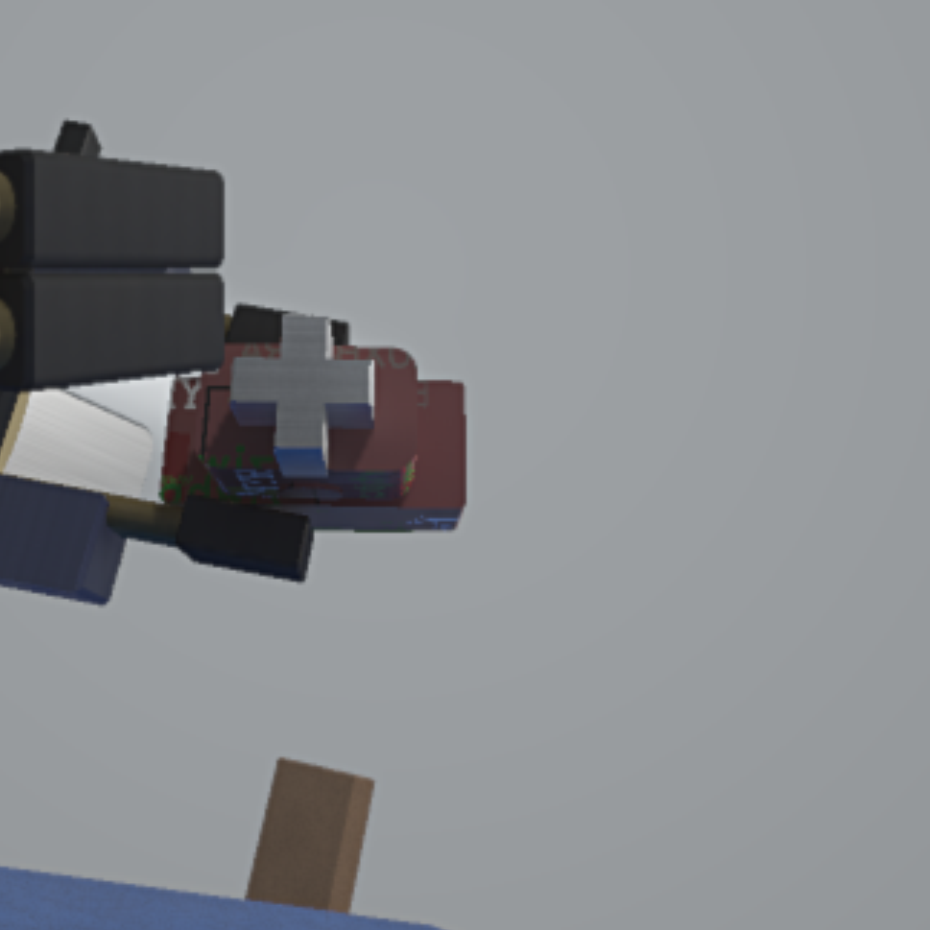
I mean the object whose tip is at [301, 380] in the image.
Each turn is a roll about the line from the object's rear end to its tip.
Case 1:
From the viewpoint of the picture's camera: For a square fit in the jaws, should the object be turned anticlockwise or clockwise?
clockwise
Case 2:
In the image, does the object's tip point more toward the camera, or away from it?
toward
